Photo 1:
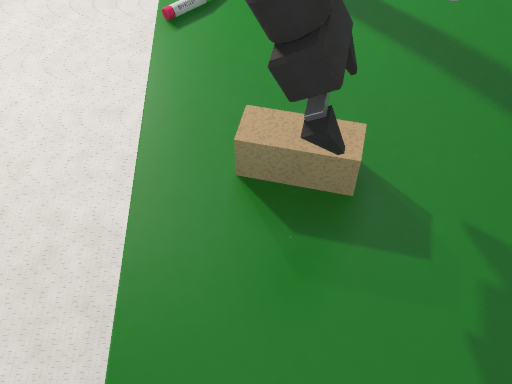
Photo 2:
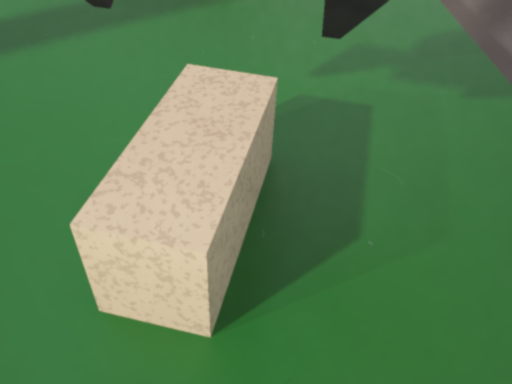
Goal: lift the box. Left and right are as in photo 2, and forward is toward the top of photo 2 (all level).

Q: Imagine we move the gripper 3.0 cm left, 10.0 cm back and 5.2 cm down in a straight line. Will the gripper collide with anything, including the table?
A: No.
